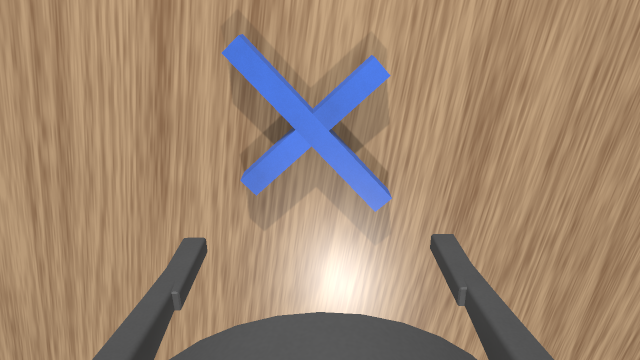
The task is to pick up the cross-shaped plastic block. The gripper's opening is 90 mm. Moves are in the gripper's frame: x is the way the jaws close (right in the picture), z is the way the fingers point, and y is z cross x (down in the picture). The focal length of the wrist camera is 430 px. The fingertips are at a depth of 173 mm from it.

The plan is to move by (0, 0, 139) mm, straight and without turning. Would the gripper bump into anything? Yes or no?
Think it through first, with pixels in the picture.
Path of the gripper's tip: (318, 243) to (317, 144)
Height above the table: 148 mm to 9 mm
Nothing is in the way.
Answer: No

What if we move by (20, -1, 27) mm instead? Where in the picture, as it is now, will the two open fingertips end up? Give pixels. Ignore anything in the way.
(263, 212) and (458, 209)

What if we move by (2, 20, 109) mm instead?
(252, 187) and (389, 185)

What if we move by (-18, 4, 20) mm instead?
(178, 230) and (379, 227)

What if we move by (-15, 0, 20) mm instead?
(183, 222) and (384, 219)
